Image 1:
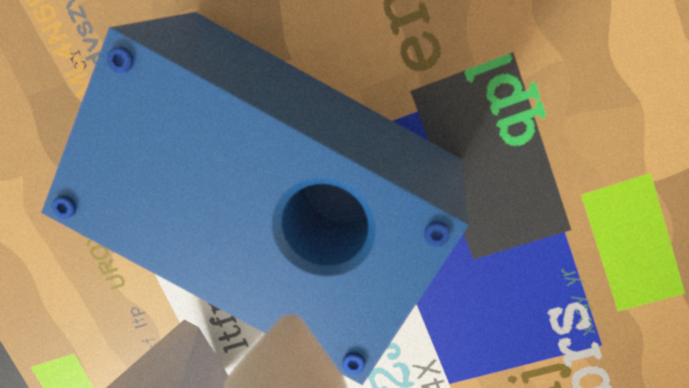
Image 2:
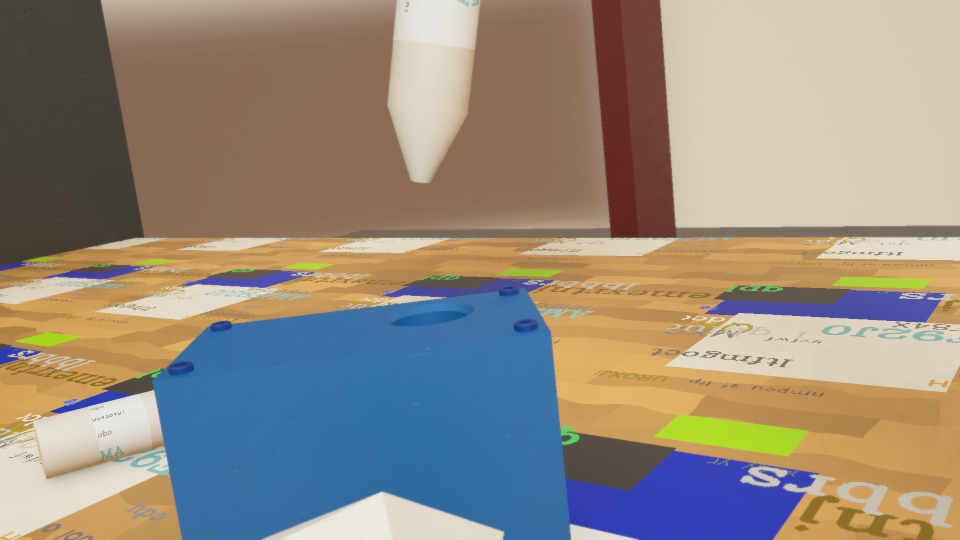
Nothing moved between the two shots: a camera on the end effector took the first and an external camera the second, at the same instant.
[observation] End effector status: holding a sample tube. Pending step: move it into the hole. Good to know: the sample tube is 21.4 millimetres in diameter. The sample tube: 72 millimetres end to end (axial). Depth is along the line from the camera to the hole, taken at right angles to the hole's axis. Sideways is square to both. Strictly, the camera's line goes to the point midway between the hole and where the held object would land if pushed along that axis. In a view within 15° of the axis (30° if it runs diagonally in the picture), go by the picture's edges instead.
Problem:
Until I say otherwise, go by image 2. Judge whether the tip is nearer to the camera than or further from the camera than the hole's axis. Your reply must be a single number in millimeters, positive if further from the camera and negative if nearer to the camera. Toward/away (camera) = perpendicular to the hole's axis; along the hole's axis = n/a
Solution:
-4
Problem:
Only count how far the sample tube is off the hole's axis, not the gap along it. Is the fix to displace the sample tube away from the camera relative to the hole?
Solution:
Yes
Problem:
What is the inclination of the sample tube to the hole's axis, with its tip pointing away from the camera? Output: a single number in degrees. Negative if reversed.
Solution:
3
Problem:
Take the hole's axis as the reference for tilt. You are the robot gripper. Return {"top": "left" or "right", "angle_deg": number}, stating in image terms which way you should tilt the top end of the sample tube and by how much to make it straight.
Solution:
{"top": "left", "angle_deg": 13}
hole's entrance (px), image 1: [323, 228]
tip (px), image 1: [290, 324]
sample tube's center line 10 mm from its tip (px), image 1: [288, 359]
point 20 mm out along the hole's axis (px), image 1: [307, 262]
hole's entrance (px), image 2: [428, 314]
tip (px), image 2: [420, 181]
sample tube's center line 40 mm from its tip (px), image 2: [435, 29]
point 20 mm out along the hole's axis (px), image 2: [419, 244]
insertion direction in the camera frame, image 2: [0.11, 0.98, 0.18]
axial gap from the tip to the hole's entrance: 38 mm
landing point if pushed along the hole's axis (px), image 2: [436, 316]
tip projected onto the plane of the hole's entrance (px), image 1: [323, 247]
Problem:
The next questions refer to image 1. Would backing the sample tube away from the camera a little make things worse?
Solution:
Yes
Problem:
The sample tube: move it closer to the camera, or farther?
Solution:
Closer
